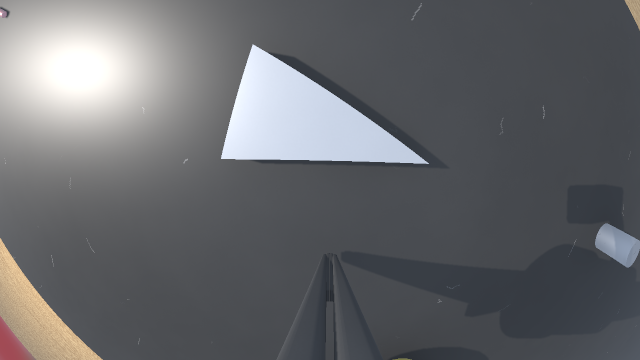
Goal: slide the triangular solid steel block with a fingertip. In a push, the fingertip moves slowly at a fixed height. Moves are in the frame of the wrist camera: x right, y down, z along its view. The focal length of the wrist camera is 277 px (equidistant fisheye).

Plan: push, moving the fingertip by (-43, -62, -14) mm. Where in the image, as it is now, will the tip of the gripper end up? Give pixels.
(240, 135)

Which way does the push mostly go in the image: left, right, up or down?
up

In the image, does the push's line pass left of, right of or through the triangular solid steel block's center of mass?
Left of it

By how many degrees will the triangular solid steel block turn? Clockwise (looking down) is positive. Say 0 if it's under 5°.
19

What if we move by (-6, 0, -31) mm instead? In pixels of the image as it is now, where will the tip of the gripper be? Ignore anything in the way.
(316, 278)

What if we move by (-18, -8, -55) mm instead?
(279, 280)
